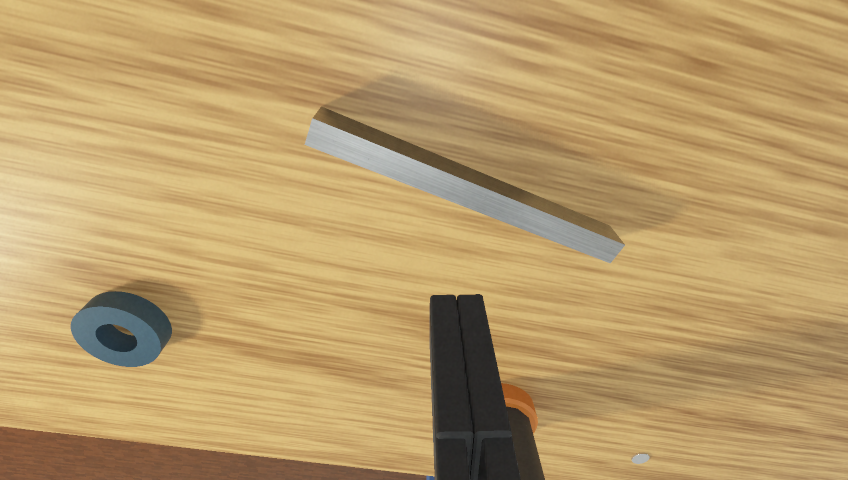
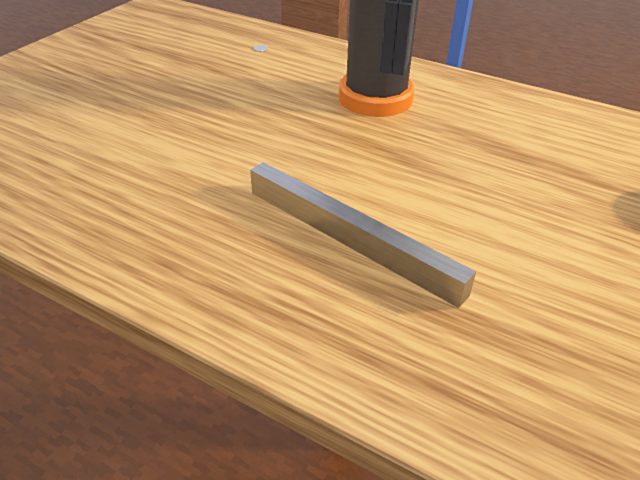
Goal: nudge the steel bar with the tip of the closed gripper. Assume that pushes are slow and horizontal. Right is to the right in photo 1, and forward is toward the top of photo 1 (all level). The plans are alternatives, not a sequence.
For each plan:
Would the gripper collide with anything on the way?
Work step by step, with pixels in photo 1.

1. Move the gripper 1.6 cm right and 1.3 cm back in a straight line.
Path of the gripper's tip: (455, 320) to (504, 351)
Height above the table: 18.1 cm to 18.1 cm
Nothing is in the way.
Answer: No

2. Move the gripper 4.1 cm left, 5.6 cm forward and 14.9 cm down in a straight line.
Path of the gripper's tip: (455, 320) to (359, 45)
Height above the table: 18.1 cm to 3.2 cm
Nothing is in the way.
Answer: No
